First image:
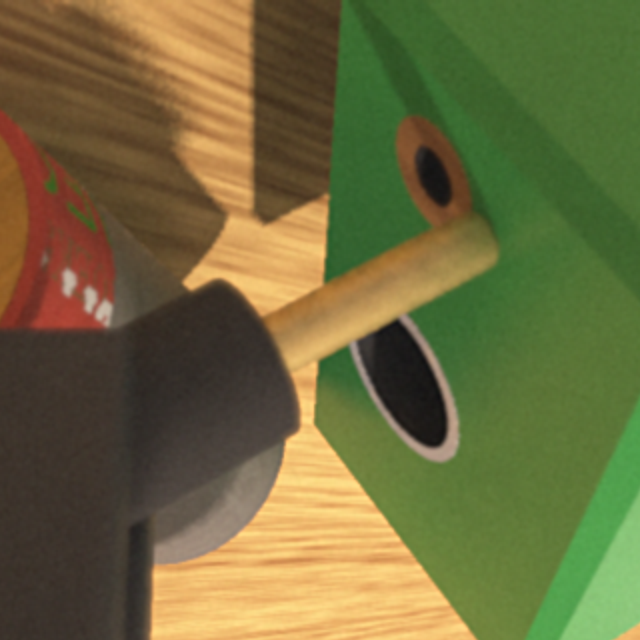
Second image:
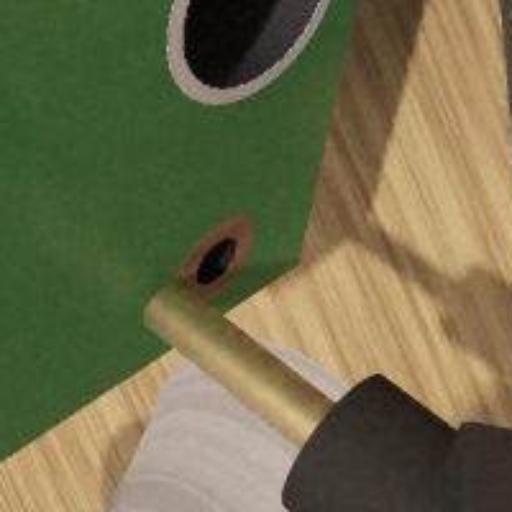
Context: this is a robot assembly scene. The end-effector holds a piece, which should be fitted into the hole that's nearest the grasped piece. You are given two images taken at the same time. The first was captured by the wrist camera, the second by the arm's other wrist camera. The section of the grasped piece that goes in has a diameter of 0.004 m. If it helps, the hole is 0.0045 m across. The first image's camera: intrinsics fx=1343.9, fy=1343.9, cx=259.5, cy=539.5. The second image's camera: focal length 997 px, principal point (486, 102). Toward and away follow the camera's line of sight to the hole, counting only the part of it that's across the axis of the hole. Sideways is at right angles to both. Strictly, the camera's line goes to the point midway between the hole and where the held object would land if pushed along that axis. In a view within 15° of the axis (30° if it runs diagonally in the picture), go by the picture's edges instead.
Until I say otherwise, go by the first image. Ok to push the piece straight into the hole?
No. Shift the piece 5.0 mm toward the top of the picture and 3.4 mm to the far side. Then slide it straight in.
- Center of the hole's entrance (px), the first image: (433, 176)
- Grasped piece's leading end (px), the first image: (485, 235)
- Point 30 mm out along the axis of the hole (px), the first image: (41, 377)
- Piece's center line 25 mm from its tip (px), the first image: (157, 409)
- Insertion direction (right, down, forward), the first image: [0.85, -0.48, 0.23]
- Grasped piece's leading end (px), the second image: (159, 300)
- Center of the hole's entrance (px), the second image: (216, 261)
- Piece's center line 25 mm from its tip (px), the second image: (413, 502)
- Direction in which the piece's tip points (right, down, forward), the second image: [-0.81, -0.48, 0.35]
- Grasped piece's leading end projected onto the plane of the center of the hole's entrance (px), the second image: (157, 299)
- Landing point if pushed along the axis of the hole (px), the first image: (487, 234)
